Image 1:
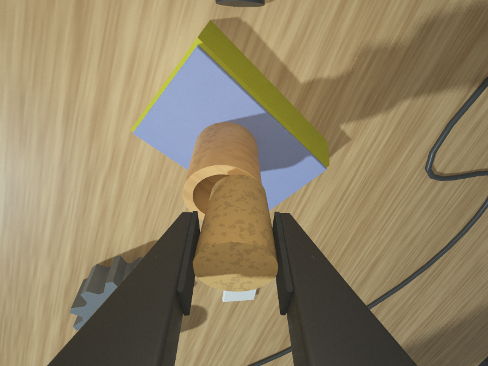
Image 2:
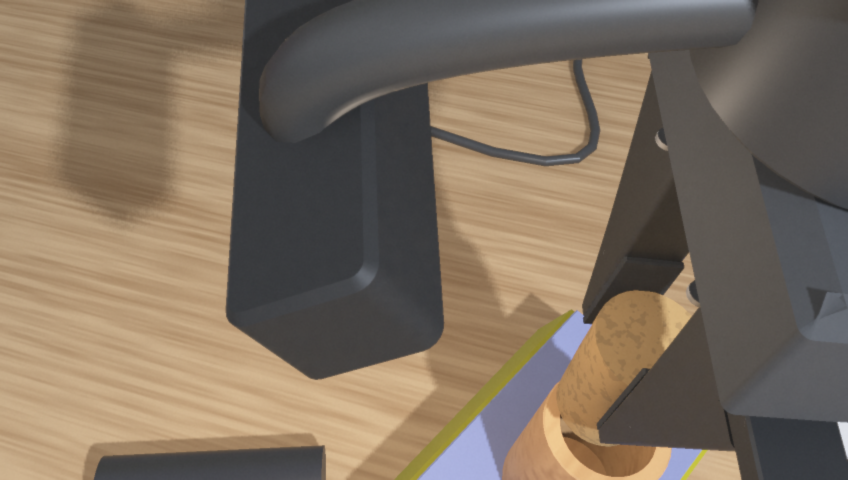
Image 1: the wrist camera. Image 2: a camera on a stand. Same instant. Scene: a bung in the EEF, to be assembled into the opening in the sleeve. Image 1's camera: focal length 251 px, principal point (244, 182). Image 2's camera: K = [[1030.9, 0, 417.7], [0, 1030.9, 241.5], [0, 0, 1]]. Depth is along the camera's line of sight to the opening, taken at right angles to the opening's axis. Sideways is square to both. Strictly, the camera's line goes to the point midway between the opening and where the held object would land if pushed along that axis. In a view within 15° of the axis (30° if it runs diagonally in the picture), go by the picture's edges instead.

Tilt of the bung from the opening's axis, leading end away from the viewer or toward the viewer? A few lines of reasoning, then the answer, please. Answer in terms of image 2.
If it were straight, the bung would be seen about 34° from end-on
It's seen about 32° from end-on
Its rear end leans 34 - 32 = 2° toward the viewer, so its leading end points away from the viewer
Answer: Away
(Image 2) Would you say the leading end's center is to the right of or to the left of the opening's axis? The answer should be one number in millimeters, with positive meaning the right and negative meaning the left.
-5.3
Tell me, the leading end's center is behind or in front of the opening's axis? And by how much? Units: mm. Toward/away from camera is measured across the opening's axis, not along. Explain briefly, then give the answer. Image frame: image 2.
Image 2: leading end at (600, 403), opening at (608, 428)
Image 1: leading end at (238, 196), opening at (222, 198)
Let g be the gap along the axis, d the offset away from image 2's camera, and s the offset to the right in image 2
s ≈ -5.3 mm
In image 2 it looks 3.3 mm out along the axis: 0.54 g + 0.84 d + 0.02 s = 3.3
In image 1 it looks 6.2 mm across the axis (right is positive): 0.8 d - 0.61 s = 6.2
Solving: g = 0.5 mm, d = 3.7 mm
Answer: Behind, 3.7 mm
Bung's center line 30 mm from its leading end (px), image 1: (235, 260)
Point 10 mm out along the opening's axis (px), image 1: (221, 216)
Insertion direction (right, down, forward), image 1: [-0.02, -0.63, 0.78]
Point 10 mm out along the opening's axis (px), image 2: (623, 411)
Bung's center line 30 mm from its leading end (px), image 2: (646, 348)
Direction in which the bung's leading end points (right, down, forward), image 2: [-0.20, 0.53, 0.82]
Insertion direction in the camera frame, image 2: [-0.20, 0.56, 0.81]
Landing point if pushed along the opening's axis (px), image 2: (599, 404)
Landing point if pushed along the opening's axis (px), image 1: (238, 195)
